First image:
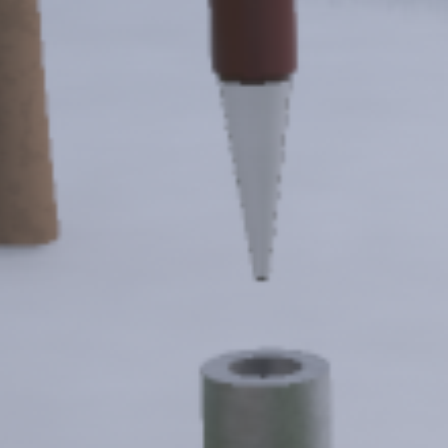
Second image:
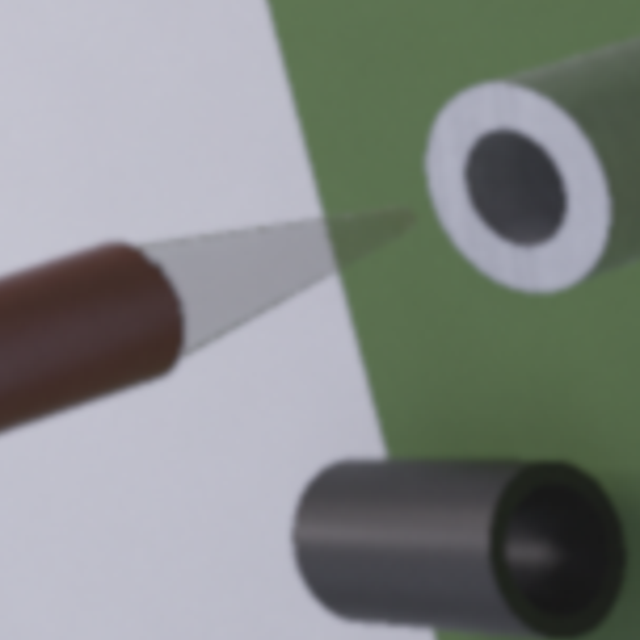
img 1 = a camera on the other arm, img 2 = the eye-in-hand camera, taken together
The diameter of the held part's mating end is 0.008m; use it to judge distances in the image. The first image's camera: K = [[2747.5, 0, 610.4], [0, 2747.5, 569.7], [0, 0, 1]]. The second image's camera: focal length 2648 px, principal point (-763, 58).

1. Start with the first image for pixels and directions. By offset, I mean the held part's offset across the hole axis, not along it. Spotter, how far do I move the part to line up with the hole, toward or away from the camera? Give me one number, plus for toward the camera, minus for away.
-0.8 mm

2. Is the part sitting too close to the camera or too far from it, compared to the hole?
Too close
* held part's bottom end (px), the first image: (261, 279)
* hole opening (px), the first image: (265, 366)
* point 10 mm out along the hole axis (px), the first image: (262, 280)
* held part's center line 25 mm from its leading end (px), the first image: (254, 52)
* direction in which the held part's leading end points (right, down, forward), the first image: [-0.01, 0.94, 0.34]
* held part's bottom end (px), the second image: (407, 217)
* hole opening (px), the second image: (514, 188)
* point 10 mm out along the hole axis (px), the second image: (405, 223)
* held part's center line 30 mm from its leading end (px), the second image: (45, 339)
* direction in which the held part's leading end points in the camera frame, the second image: [0.90, -0.23, 0.36]
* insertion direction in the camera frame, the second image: [0.90, -0.22, 0.37]
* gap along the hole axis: 10.3 mm
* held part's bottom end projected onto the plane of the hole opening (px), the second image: (520, 180)
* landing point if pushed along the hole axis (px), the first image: (264, 369)
